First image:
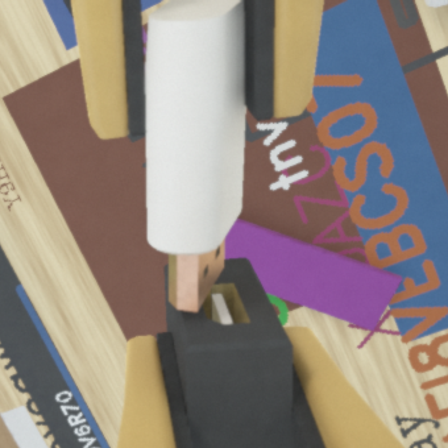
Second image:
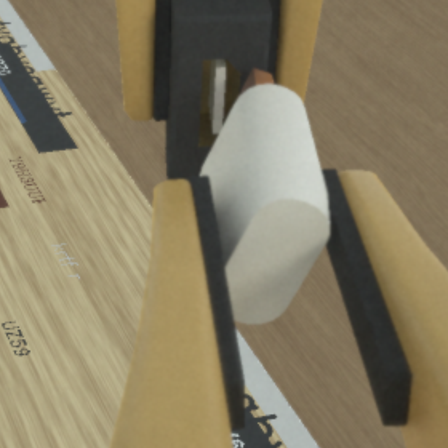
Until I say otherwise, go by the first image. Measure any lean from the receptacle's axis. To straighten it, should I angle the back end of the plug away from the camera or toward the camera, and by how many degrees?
Away from the camera, 6 degrees
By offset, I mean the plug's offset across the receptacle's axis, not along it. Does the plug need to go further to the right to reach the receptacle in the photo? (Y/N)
Y
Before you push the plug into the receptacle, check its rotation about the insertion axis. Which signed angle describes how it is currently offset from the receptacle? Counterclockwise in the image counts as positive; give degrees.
-22°
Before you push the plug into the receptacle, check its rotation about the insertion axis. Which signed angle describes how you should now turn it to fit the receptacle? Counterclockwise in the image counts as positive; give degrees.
+22°
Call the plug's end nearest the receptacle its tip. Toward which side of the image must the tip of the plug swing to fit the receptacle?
Right
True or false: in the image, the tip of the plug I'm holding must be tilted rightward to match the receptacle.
True
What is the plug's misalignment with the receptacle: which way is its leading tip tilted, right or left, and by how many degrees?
Left, 2 degrees
